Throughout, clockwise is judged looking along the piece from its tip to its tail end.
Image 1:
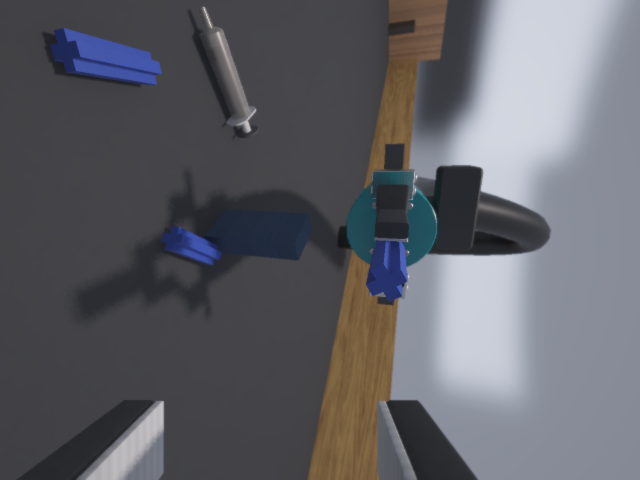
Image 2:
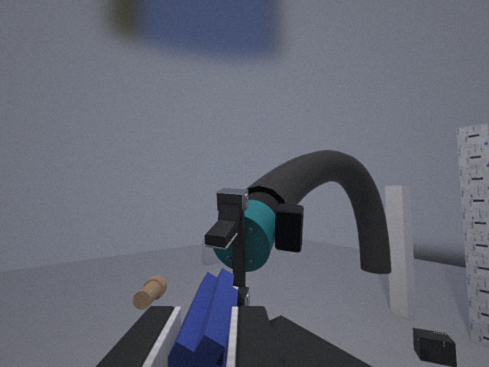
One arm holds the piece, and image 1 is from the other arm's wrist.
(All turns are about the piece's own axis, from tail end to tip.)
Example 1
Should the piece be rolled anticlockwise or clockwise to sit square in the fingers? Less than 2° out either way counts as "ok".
clockwise
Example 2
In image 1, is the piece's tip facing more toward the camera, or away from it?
toward
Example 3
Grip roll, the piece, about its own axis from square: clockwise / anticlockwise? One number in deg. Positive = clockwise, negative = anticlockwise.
-31
